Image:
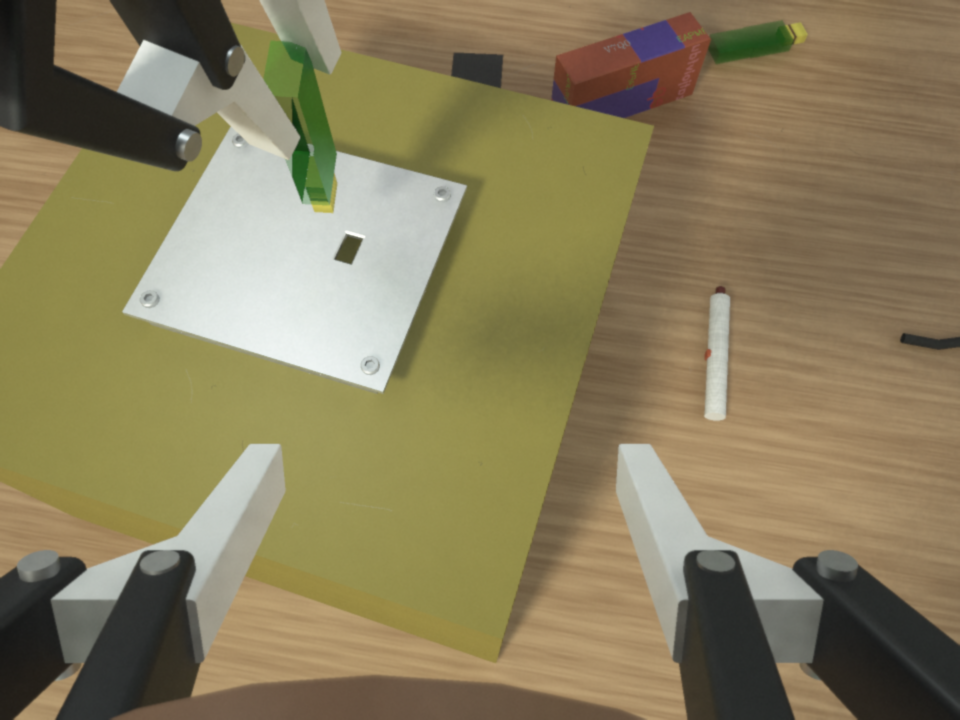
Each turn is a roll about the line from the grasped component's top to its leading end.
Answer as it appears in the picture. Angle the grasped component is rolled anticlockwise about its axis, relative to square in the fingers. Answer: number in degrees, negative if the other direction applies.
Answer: 20
